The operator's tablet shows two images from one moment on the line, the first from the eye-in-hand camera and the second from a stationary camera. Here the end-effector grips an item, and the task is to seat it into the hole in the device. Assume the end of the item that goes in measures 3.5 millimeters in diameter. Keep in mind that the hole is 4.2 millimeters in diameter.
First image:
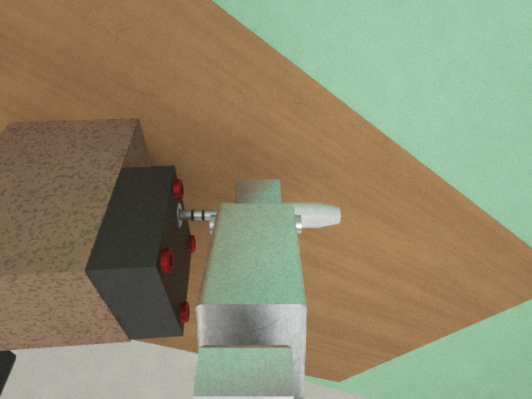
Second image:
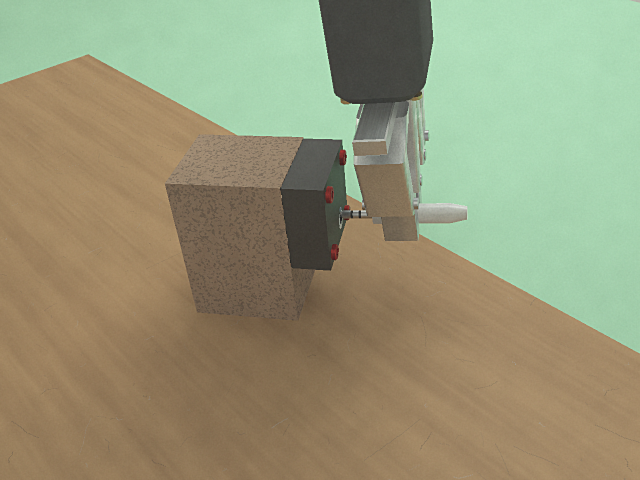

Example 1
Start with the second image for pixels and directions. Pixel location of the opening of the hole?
(340, 219)

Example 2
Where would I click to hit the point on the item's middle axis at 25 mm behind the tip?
(399, 213)

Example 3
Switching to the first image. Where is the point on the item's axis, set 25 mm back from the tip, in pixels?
(254, 215)

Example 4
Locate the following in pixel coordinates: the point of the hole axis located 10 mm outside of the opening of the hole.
(209, 213)

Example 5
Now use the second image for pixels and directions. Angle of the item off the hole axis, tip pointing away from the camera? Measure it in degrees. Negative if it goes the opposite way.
2.3

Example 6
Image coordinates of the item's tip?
(341, 214)

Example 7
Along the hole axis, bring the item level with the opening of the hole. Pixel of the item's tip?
(341, 214)

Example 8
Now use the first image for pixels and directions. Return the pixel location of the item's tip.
(179, 215)

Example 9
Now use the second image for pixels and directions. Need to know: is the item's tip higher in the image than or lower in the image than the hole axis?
higher

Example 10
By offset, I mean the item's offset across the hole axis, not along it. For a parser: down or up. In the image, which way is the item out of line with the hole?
up

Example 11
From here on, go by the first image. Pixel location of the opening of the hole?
(179, 214)

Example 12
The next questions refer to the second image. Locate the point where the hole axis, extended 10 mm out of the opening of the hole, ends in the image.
(363, 220)

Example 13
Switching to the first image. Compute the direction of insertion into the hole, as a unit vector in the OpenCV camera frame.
[-1.00, 0.05, -0.05]

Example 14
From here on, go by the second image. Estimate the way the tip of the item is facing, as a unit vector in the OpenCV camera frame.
[-0.97, 0.00, 0.25]

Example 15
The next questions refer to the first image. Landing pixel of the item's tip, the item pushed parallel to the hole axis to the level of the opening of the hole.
(178, 215)

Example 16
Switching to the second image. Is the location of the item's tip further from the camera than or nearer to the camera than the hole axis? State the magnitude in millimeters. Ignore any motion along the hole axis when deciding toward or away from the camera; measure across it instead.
0.2 mm further
